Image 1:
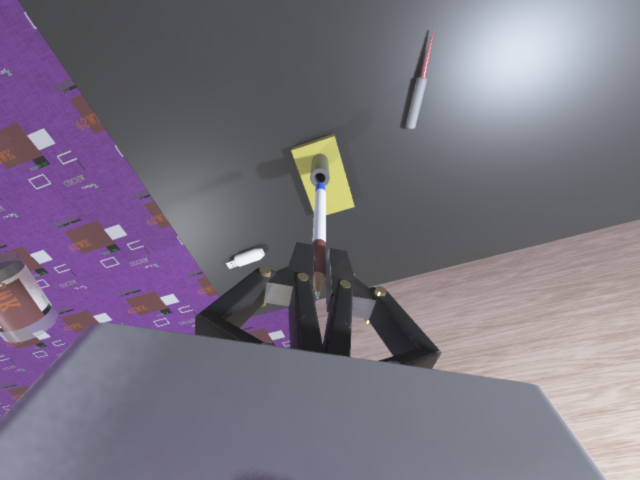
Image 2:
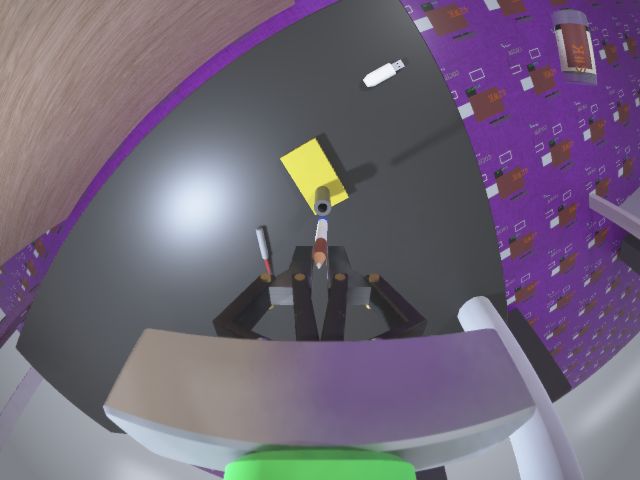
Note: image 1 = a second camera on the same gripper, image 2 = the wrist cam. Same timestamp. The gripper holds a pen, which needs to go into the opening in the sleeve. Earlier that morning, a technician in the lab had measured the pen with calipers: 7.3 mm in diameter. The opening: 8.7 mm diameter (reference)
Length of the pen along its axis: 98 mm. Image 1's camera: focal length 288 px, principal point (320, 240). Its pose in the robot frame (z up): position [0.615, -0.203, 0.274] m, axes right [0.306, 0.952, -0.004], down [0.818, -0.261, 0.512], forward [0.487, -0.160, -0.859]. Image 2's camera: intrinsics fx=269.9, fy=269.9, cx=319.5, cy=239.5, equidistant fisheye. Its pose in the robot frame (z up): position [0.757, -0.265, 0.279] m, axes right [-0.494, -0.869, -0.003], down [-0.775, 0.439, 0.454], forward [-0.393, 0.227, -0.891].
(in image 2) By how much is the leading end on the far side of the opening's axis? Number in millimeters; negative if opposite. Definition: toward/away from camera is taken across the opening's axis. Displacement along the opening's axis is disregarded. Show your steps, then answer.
Image 2: leading end at (322, 220), opening at (322, 208)
Image 1: leading end at (320, 186), opening at (319, 178)
Let g be the gap along the axis, d the offset away from image 2's camera, and s the offset to the right in image 2
s ≈ -0.1 mm
In image 2 it looks 10.3 mm out along the axis: 0.35 g + 0.94 d = 10.3
In image 1 it looks 5.5 mm out along the axis: 0.32 g - 0.93 d - 0.17 s = 5.5
Solving: g = 23.5 mm, d = 2.2 mm
Answer: 2.2
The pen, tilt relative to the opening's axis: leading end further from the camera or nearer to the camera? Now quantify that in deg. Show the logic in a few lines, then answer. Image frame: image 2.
If it were straight, the pen would be seen about 23° from end-on
It's seen about 13° from end-on
Its rear end leans 23 - 13 = 10° nearer to the camera, so its leading end points further from the camera
Answer: 10 degrees further
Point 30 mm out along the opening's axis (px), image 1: (319, 192)
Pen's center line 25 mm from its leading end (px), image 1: (320, 206)
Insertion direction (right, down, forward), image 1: [0.00, -0.51, 0.86]
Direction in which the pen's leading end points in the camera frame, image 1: [0.01, -0.66, 0.75]
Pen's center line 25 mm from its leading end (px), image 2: (322, 228)
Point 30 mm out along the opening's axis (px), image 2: (323, 221)
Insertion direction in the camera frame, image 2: [0.00, -0.45, 0.89]
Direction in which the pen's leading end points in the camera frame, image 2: [0.03, -0.29, 0.96]
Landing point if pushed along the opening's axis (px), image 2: (322, 210)
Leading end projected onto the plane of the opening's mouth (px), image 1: (320, 175)
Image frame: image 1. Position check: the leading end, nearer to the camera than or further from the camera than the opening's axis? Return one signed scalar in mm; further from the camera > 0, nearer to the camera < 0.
-2.2
